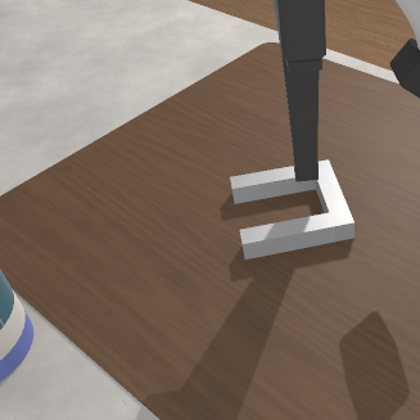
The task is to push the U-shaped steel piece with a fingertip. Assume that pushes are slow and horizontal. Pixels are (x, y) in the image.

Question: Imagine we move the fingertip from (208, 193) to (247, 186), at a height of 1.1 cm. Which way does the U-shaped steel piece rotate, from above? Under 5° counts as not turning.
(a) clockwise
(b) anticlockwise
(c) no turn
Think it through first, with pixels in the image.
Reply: In the image, it goes mostly right.
The center of mass is at (299, 204).
The push's line passes above the center of mass.
Pushing right, above the center of mass, turns it clockwise.
Answer: a
